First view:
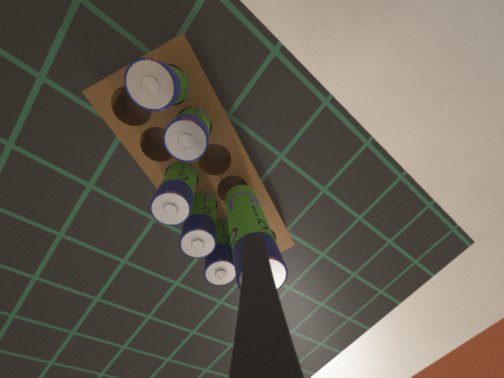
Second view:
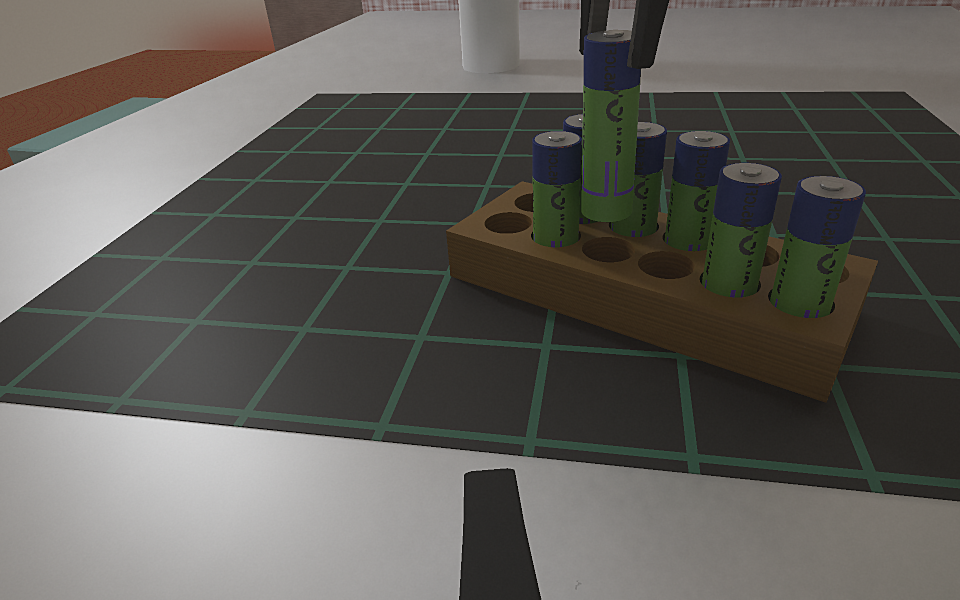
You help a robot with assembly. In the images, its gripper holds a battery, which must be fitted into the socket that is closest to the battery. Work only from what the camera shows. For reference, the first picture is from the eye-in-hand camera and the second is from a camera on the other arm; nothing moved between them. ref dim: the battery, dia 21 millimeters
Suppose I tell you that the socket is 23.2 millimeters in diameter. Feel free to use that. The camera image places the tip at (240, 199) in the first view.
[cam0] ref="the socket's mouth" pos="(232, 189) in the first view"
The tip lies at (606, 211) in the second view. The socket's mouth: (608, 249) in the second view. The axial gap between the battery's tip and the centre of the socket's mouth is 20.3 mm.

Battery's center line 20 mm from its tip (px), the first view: (245, 214)
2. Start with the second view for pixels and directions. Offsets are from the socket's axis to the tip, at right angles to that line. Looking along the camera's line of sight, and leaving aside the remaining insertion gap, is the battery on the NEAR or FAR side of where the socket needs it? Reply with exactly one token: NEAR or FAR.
NEAR
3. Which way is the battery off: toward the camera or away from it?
Toward the camera, 4.1 mm.
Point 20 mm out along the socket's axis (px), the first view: (235, 202)
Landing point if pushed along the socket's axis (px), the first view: (237, 187)
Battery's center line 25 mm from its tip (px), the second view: (608, 154)
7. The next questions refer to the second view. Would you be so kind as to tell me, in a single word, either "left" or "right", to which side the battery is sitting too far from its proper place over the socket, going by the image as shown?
left
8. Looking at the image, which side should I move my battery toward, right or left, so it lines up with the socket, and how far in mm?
Right, 1.7 mm
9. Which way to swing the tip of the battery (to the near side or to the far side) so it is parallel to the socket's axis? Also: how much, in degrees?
1 degree to the near side
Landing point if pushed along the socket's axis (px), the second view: (604, 253)
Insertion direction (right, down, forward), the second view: [0.06, 0.83, 0.55]
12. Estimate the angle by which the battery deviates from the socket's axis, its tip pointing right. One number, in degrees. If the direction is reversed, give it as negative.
1
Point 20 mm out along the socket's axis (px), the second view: (610, 208)
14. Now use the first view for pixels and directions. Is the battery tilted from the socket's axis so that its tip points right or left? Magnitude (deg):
1 degree left
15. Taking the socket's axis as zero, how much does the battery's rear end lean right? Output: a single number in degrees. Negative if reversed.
1
